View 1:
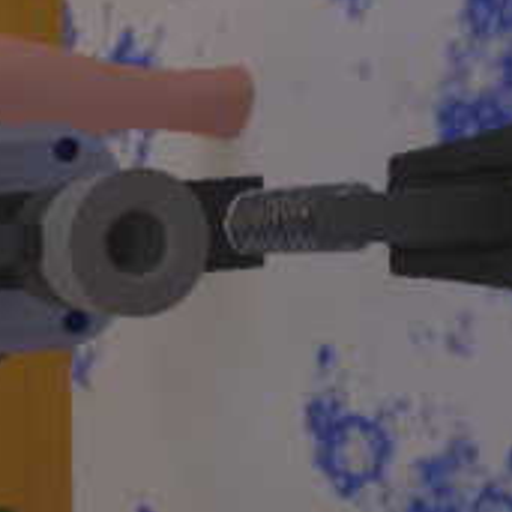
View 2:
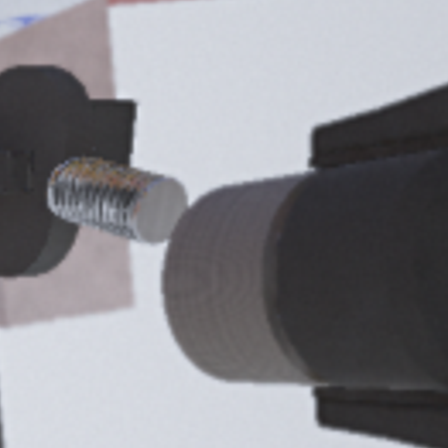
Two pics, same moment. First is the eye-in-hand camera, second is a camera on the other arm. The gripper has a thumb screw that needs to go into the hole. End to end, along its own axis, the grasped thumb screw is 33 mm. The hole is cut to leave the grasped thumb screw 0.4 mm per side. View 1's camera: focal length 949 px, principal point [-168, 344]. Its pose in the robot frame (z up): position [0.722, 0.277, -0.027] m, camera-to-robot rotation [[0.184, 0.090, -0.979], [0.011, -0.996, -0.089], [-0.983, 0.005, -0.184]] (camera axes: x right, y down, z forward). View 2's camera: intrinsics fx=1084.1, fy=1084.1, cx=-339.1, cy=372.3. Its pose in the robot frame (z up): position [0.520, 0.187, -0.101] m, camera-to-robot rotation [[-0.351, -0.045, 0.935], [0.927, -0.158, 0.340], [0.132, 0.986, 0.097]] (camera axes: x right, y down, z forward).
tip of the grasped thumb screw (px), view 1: [246, 222]
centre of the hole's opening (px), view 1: [140, 242]
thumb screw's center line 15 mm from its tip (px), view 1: [362, 216]
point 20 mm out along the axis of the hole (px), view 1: [224, 240]
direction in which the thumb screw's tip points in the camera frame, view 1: [-0.47, -0.07, 0.88]
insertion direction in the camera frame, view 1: [-0.16, -0.09, 0.98]
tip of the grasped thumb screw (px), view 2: [162, 212]
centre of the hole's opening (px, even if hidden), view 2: [238, 284]
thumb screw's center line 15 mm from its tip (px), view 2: [70, 186]
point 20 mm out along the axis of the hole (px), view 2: [95, 293]
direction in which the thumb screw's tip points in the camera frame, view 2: [0.36, 0.34, -0.87]
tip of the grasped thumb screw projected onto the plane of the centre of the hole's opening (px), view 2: [247, 199]
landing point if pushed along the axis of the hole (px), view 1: [197, 225]
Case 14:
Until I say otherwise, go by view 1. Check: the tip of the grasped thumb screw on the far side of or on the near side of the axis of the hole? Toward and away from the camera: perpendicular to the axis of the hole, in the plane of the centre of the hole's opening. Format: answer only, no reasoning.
far side
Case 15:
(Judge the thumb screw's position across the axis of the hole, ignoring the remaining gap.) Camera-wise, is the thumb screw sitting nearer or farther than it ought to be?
farther
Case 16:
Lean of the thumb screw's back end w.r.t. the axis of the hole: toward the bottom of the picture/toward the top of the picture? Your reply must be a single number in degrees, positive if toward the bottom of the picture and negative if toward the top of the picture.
0
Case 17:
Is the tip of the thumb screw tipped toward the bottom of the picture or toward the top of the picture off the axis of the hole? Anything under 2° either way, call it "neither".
neither
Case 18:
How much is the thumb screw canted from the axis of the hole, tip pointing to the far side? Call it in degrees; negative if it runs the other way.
-19
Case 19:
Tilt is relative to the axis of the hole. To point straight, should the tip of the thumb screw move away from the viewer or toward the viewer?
away
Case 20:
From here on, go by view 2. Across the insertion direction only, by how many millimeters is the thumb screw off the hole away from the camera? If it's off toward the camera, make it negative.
+2 mm
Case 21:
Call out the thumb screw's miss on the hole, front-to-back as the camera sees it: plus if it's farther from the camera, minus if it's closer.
+2 mm
